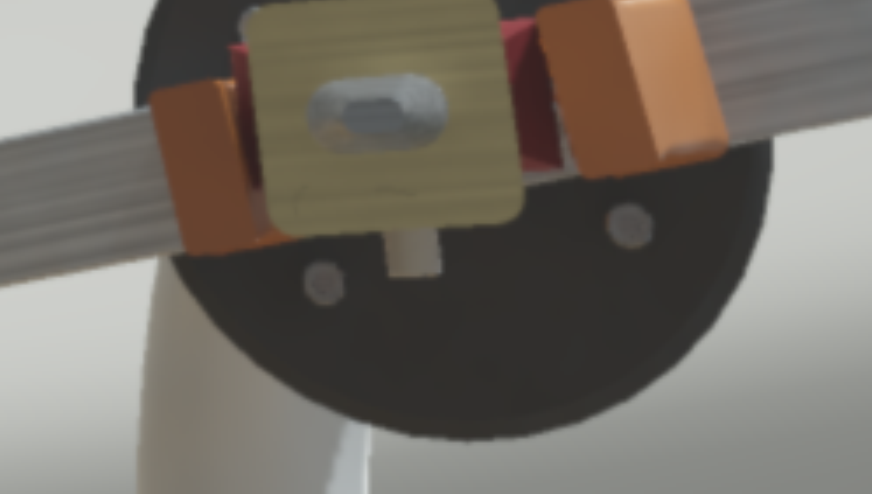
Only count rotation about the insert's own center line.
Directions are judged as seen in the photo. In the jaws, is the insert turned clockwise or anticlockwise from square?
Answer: Clockwise
